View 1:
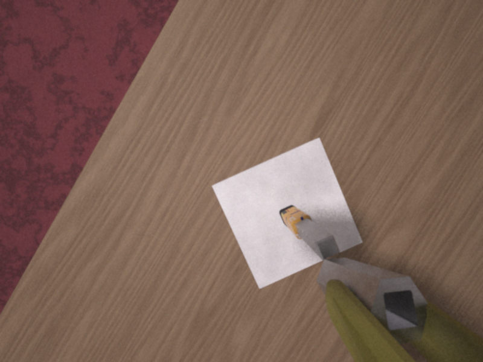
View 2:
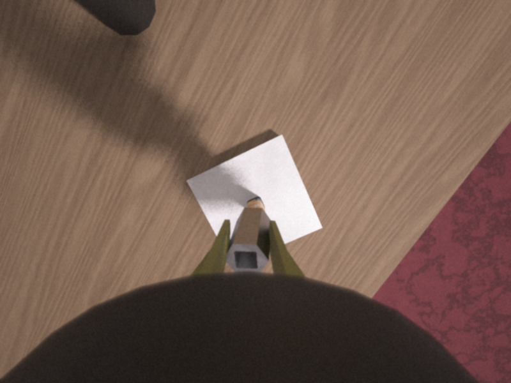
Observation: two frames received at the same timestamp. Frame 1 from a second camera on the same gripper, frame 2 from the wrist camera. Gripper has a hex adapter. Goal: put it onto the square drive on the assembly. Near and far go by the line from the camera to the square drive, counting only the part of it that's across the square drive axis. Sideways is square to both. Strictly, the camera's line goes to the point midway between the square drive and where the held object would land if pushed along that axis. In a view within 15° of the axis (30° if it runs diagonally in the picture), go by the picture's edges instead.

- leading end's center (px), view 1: (336, 278)
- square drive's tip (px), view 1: (328, 248)
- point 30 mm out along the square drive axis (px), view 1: (357, 273)
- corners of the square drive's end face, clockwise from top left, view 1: (317, 244), (332, 237), (339, 252), (323, 259)
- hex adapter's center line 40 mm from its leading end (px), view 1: (398, 308)
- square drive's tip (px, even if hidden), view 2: (256, 234)
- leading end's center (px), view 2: (254, 220)
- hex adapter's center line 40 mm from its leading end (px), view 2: (246, 259)
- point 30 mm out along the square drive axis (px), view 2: (256, 252)
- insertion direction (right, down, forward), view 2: [0.00, -0.20, 0.98]
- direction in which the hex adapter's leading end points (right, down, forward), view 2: [0.11, -0.44, 0.89]
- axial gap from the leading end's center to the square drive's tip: 8.7 mm
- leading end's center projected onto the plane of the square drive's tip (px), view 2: (254, 216)
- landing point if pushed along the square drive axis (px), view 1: (329, 271)
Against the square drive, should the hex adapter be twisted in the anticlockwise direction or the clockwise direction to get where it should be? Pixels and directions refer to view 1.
anticlockwise
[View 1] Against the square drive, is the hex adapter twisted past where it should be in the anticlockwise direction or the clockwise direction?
clockwise
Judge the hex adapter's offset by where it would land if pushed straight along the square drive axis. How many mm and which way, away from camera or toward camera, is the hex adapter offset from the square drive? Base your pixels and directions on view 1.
11.5 mm away from the camera.
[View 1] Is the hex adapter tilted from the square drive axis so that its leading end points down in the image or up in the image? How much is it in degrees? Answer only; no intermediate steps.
down, 15°
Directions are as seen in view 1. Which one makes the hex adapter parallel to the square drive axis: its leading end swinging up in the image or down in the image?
up
